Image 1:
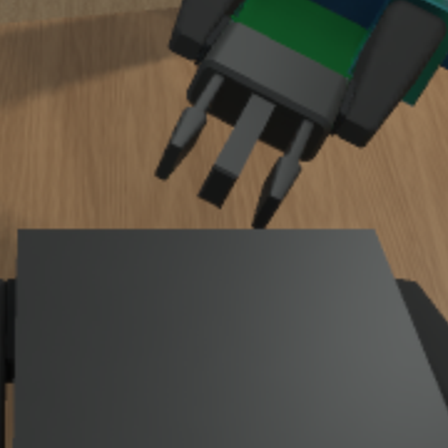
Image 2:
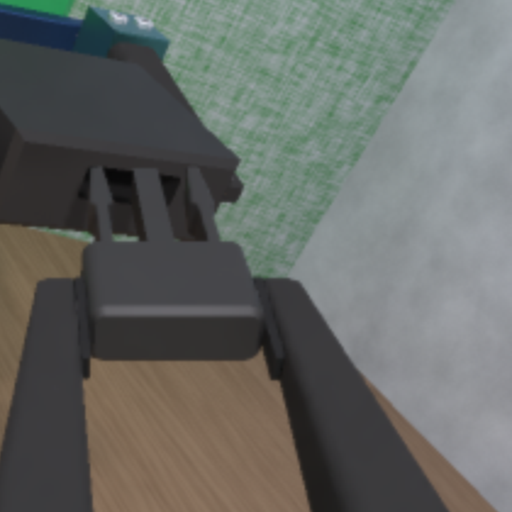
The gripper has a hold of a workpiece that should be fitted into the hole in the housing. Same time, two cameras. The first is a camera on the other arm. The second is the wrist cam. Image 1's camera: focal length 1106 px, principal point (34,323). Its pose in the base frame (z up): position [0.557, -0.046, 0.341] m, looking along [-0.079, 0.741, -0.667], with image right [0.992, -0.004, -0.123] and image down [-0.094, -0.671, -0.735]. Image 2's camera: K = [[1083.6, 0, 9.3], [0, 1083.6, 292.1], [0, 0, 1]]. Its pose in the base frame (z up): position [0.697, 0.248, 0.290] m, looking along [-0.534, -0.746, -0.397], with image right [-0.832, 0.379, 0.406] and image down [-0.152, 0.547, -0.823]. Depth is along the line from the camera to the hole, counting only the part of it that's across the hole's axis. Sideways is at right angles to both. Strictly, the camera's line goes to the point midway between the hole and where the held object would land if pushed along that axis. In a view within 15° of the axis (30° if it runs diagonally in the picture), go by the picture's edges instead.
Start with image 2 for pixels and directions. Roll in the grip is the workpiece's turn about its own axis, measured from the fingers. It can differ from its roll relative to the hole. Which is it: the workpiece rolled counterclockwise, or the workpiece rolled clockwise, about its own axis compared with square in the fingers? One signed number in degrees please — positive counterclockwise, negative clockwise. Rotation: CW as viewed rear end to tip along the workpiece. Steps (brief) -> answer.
Across its tip, its midline runs from (90,183) to (197,183)
Square in the fingers, that would run from (90,183) to (197,183)
So it's rolled about 0°
Answer: 0

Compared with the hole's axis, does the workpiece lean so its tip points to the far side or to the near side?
far side

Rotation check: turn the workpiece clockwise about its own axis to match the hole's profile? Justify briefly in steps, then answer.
Across its tip, its midline runs from (90,183) to (197,183)
Matched to the hole, that would run from (93,168) to (192,199)
So it's rolled about 19° counterclockwise
Answer: yes

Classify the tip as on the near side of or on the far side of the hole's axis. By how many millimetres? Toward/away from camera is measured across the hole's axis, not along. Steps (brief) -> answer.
Image 2: tip at (143,183), hole at (130,187)
Image 1: tip at (216,188), hole at (179,268)
Let g be the gap along the axis, d the offset away from image 2's camera, and s the offset to the right in image 2
s ≈ 2.4 mm
In image 2 it looks 1.1 mm out along the axis: 0.67 g + 0.74 d - 0.01 s = 1.1
In image 1 it looks 11.5 mm out along the axis: 0.62 g - 0.28 d + 0.74 s = 11.5
Solving: g = 11.6 mm, d = -9.0 mm
Answer: 9.0 mm to the near side

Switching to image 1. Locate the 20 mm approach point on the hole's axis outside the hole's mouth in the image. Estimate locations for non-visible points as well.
(167,195)

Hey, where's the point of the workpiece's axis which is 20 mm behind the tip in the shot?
(245,133)

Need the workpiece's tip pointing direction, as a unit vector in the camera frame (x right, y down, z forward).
[-0.37, 0.56, -0.74]

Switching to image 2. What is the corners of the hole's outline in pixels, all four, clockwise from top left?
(88,165), (182,177), (168,208), (75,198)

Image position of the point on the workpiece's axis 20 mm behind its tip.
(155,239)

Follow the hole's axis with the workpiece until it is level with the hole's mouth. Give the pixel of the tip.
(115,153)

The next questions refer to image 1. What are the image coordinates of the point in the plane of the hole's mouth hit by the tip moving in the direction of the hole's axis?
(226,231)
